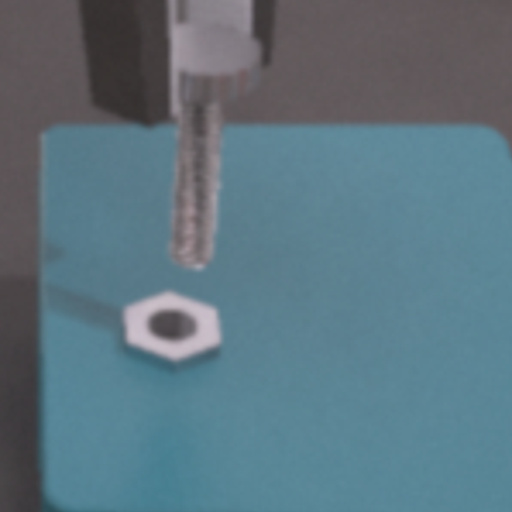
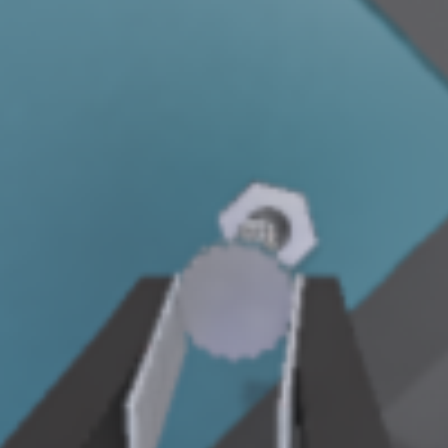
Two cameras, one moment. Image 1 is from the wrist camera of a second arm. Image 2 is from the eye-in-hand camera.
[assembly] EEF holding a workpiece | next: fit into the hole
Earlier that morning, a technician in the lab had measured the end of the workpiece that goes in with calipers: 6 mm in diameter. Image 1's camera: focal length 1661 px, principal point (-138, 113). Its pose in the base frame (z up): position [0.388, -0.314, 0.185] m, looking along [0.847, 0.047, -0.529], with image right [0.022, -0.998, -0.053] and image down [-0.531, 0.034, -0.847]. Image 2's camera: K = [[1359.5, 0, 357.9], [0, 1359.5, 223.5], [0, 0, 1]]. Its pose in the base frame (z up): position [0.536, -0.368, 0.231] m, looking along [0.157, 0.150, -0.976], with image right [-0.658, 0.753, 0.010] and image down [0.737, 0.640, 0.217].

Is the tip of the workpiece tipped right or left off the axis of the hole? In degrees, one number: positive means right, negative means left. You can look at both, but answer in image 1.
0
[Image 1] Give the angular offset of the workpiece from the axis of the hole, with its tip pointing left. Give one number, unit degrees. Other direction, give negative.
0
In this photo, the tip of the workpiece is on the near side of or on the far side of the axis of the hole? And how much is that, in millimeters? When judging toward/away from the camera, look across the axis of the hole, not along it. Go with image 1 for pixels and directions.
0 mm
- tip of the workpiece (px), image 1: (190, 256)
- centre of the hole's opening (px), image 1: (172, 325)
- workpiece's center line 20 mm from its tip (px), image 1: (199, 137)
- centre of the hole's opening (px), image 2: (267, 230)
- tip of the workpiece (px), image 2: (256, 237)
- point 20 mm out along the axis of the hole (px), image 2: (259, 262)
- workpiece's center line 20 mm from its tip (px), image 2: (244, 272)
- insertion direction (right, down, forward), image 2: [-0.01, -0.22, 0.98]
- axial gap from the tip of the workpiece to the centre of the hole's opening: 13 mm
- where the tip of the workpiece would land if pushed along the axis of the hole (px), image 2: (261, 218)
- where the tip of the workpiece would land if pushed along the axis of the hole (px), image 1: (186, 328)
